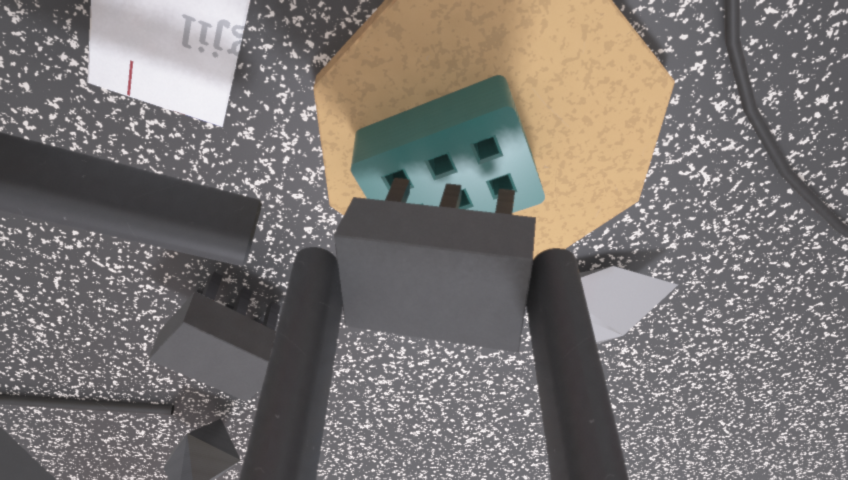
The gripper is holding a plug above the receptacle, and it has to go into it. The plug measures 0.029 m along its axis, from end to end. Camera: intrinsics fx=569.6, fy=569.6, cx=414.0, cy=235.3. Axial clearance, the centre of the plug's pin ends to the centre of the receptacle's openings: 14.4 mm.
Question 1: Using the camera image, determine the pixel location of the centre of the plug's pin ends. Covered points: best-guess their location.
(452, 212)
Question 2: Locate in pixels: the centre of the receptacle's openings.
(449, 184)
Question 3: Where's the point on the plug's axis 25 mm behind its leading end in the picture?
(433, 282)
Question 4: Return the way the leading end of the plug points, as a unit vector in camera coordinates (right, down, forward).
[0.21, -0.60, 0.77]
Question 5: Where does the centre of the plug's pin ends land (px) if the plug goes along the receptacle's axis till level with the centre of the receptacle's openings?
(449, 176)
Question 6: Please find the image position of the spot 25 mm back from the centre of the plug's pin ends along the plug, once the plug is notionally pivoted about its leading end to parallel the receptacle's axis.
(460, 289)
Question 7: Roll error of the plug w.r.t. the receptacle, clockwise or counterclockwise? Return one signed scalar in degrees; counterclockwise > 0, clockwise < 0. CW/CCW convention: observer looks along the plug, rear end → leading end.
-22
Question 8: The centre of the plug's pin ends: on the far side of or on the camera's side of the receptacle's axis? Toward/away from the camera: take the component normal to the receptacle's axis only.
camera's side
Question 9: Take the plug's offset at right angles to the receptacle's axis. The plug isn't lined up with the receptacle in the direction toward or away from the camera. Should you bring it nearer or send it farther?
Farther
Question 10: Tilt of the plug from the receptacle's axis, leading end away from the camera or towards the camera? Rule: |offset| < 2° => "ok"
away
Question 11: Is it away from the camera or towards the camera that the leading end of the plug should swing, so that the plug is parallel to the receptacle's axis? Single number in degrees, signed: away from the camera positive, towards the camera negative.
-4
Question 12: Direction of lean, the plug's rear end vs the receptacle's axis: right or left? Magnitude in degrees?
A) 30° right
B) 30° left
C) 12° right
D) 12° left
D
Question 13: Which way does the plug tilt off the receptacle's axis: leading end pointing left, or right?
right
